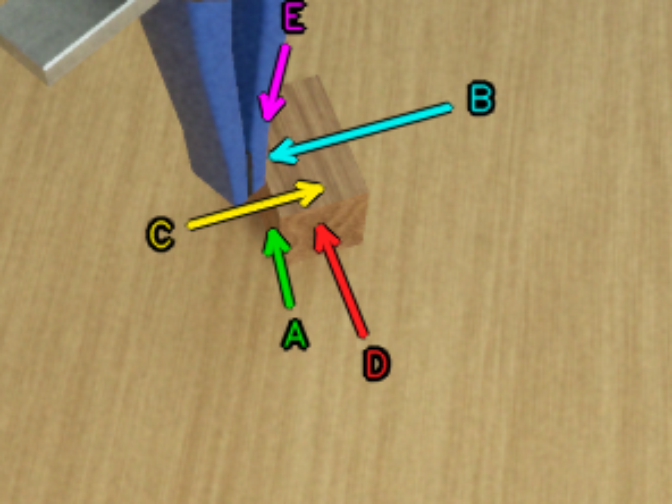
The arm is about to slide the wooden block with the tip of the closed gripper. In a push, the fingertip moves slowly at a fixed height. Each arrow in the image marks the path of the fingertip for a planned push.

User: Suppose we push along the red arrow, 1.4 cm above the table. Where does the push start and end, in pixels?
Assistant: From [363, 334] to [320, 228]

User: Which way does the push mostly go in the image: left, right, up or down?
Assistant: up

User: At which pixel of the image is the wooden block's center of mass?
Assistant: [299, 171]

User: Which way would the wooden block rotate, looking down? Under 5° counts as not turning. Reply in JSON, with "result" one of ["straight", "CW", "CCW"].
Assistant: {"result": "straight"}
